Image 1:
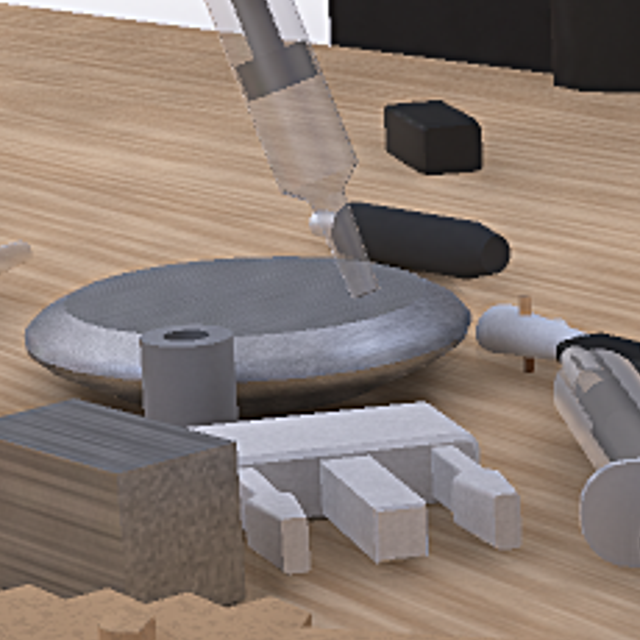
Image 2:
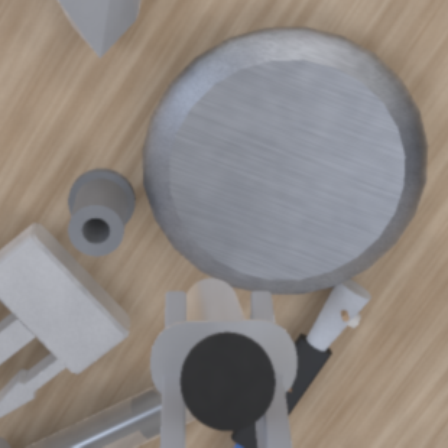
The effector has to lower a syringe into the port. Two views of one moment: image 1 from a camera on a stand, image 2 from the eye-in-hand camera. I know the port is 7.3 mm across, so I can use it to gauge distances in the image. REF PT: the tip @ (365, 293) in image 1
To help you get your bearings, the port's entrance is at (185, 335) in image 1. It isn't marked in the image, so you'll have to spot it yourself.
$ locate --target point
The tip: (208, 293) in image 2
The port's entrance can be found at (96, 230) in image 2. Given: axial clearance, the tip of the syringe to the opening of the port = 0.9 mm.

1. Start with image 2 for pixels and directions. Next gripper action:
Tilt the syringe's back end 20° away from the camera, pivoting on its tip. Move the syringe 30.1 mm left and 15.3 mm toward the camera. Then slide it straight in.
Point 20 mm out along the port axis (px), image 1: (177, 208)
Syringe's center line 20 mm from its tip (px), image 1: (318, 176)
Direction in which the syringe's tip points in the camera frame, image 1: [0.36, 0.93, -0.05]
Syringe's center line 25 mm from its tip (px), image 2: (212, 309)
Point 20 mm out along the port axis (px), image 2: (88, 267)
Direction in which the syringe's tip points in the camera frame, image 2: [-0.01, 0.08, 1.00]
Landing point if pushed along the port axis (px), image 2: (208, 292)
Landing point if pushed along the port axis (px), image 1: (366, 299)
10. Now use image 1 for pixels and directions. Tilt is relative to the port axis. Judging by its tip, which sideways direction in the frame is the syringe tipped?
Right
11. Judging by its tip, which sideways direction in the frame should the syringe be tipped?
Left
